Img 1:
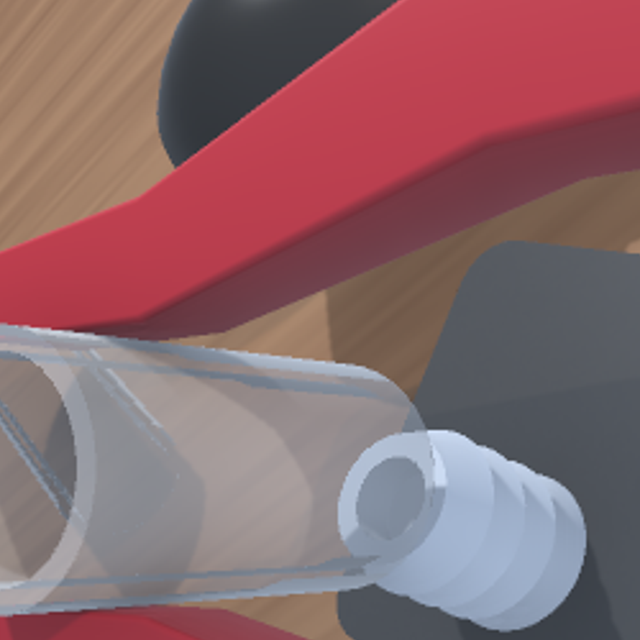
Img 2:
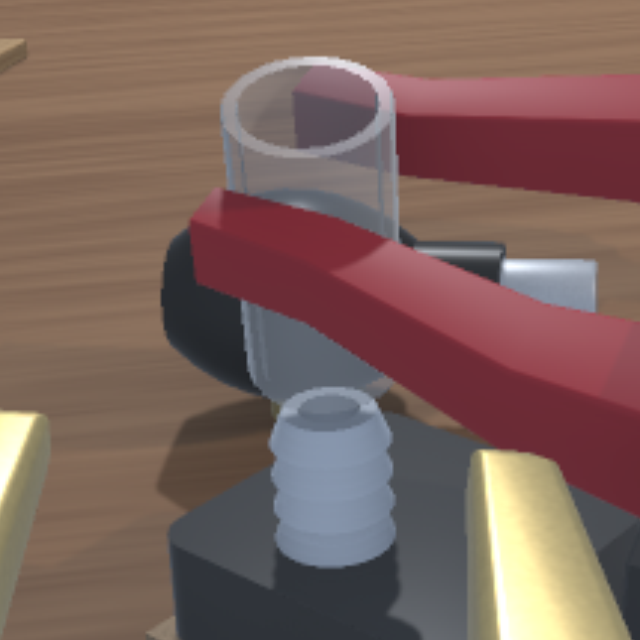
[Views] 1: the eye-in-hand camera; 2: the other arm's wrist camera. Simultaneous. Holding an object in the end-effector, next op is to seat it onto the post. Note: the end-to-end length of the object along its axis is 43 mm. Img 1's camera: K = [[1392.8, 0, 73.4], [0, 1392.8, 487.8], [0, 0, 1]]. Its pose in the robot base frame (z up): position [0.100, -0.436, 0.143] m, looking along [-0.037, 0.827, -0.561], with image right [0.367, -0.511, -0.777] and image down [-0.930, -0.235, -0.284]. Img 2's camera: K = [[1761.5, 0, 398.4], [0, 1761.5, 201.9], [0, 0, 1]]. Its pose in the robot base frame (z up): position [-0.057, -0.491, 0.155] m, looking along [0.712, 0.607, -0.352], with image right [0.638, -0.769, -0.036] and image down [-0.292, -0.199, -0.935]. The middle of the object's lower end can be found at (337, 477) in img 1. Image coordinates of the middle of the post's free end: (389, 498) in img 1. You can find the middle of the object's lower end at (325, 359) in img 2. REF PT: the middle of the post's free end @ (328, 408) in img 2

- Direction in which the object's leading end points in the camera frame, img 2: [0.03, 0.78, 0.62]
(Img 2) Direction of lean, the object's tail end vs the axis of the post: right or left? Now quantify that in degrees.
Left, 1°
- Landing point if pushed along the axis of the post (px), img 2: (328, 409)
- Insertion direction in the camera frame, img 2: [0.04, 0.94, 0.35]
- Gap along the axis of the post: 8 mm
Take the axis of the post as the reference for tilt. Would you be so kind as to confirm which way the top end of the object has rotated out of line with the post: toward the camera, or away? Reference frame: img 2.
Toward
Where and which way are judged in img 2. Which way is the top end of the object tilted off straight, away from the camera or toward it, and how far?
Toward the camera, 18 degrees
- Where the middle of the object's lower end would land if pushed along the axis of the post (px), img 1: (390, 499)
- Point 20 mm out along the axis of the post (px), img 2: (321, 278)
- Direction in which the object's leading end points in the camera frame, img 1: [0.72, 0.01, 0.69]
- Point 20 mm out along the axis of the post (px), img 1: (247, 437)
